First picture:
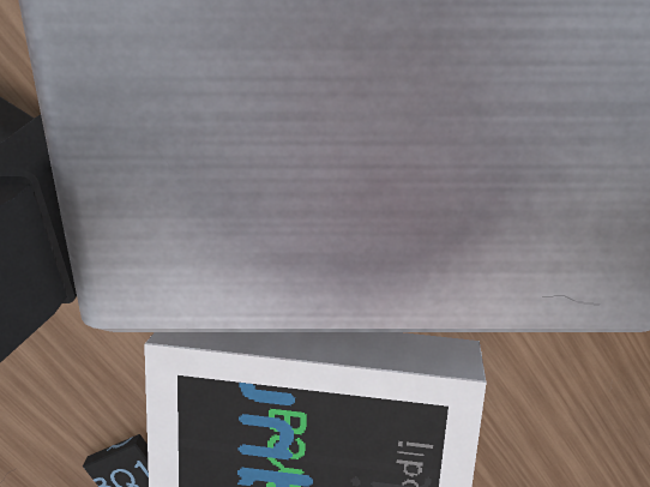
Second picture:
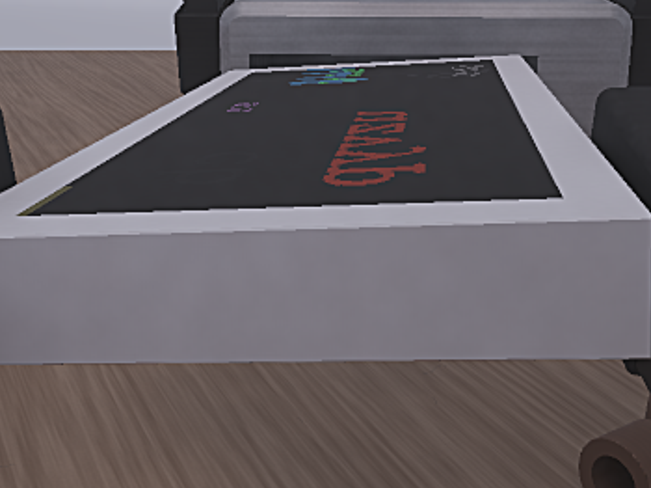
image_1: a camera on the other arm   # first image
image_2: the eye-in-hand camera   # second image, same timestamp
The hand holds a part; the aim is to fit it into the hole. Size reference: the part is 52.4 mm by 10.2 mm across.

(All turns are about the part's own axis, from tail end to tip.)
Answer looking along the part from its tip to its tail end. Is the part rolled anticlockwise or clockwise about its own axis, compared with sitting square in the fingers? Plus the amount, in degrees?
3° clockwise
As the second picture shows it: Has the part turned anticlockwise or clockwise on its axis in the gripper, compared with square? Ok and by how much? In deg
3° anticlockwise
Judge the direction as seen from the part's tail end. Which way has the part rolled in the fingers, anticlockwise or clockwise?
Anticlockwise
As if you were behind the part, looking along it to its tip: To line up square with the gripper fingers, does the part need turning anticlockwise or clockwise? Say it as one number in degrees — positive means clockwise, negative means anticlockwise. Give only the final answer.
3
